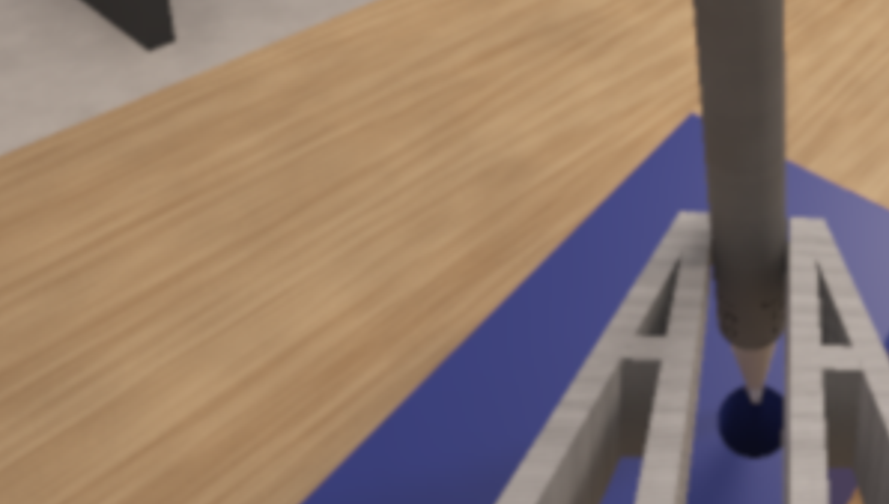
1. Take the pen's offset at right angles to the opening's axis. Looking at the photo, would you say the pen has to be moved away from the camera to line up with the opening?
No
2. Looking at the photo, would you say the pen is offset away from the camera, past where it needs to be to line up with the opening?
Yes
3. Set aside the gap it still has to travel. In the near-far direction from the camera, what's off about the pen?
It's too far from the camera.
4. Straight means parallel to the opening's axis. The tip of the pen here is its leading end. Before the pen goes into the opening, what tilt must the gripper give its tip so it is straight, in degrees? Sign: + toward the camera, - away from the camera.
+2°
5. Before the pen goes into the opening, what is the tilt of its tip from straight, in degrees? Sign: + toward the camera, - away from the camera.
-2°
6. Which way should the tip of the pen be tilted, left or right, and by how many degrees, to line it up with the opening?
Left, 3 degrees
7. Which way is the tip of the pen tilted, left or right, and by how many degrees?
Right, 3 degrees
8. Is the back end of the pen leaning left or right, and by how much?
Left, 3°
